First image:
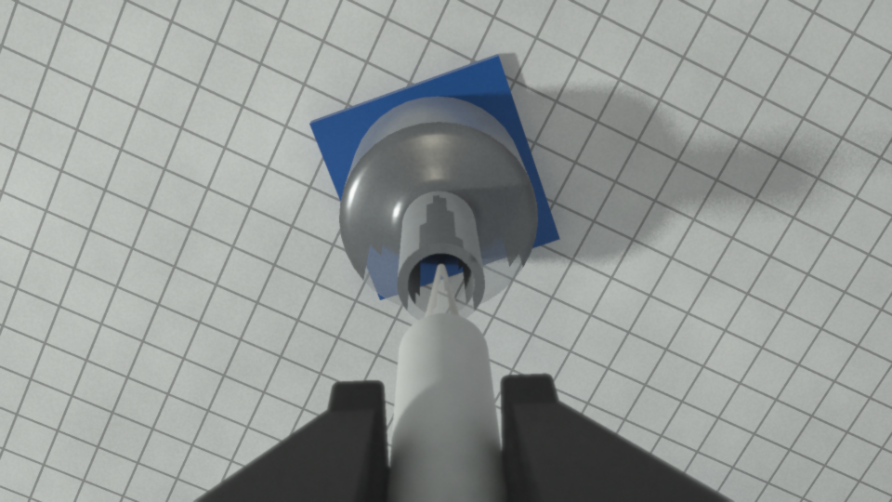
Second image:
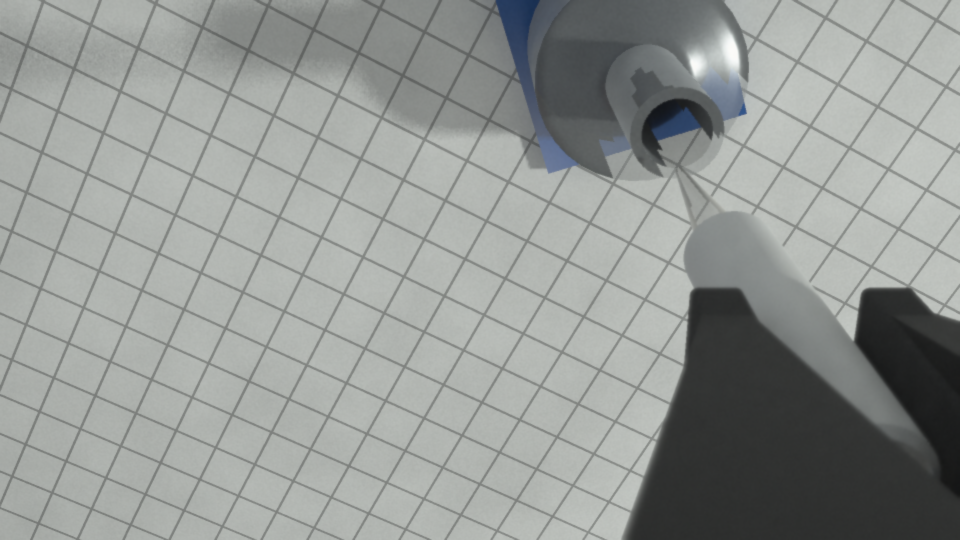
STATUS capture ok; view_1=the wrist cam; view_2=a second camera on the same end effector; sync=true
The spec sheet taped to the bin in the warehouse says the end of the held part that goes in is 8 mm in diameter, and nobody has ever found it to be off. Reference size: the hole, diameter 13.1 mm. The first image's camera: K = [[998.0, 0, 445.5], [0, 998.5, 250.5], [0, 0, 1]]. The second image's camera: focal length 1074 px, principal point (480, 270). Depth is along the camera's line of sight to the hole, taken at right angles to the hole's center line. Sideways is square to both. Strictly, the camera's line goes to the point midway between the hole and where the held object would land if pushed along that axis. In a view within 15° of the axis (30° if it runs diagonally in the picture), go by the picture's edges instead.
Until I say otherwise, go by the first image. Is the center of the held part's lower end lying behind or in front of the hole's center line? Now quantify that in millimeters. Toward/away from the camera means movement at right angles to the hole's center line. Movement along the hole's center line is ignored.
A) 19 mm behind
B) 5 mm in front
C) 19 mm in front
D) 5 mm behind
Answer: B

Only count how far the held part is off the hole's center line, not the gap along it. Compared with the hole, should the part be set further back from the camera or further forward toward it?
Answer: Further back

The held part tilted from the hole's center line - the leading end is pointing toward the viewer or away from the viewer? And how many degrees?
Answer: 0 degrees

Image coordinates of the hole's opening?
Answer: (441, 285)

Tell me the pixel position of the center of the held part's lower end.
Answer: (441, 268)

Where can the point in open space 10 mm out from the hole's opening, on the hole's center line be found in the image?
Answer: (441, 303)

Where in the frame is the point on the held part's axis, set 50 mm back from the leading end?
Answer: (444, 381)

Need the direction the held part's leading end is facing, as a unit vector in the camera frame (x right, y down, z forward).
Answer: [-0.01, -0.30, 0.95]

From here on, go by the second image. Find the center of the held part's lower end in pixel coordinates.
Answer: (679, 171)

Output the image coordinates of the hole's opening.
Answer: (677, 133)

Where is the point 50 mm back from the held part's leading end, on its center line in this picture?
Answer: (744, 279)

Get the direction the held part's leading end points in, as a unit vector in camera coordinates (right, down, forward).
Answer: [-0.01, -0.38, 0.92]

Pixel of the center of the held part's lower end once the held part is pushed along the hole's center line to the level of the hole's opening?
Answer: (674, 162)

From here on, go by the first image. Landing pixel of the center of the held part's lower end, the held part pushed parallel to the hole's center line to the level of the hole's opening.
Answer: (440, 258)
